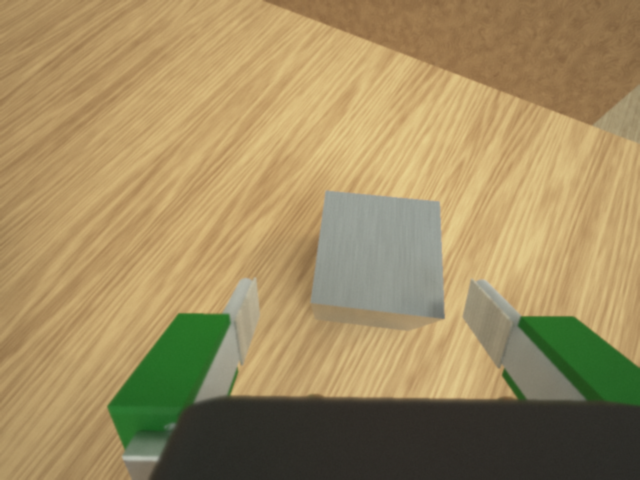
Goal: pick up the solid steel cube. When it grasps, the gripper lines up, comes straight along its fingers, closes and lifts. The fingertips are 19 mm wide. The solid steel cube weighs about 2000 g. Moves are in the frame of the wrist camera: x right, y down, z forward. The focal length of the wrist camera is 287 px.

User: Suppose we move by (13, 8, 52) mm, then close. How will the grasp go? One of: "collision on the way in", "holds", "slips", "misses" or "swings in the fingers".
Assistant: swings in the fingers

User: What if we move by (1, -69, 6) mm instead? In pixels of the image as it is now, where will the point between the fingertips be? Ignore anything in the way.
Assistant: (360, 139)

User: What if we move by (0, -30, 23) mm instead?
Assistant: (354, 228)

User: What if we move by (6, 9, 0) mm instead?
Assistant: (376, 318)

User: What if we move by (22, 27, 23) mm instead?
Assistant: (398, 342)

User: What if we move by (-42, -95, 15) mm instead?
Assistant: (268, 91)

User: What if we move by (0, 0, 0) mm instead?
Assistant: (361, 297)

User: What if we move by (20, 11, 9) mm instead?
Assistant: (403, 317)
